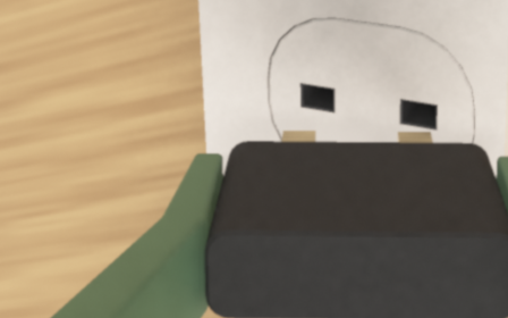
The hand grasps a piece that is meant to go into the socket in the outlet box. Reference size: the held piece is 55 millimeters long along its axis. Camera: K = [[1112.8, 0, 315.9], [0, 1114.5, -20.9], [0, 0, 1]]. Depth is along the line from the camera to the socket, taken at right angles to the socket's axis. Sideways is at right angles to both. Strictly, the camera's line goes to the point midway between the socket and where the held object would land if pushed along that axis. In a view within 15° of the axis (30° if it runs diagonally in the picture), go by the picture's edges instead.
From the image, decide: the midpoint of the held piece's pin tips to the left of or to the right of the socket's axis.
right
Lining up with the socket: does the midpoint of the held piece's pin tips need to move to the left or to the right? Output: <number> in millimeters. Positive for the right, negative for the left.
-3.0
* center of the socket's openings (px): [367, 106]
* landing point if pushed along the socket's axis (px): [379, 114]
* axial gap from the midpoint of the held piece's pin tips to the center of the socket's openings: 12.6 mm
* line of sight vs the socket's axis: 32 degrees
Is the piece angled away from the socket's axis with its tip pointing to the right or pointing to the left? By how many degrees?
14 degrees left
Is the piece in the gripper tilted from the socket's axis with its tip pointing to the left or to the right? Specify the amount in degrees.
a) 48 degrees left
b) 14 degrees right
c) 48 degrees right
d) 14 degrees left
d
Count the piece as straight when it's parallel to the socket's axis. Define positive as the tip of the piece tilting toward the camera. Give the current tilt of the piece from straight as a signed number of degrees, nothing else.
-19
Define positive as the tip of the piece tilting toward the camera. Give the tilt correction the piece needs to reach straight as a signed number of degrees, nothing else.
19
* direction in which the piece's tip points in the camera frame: [0.02, -0.22, 0.97]
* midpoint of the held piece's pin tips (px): [356, 140]
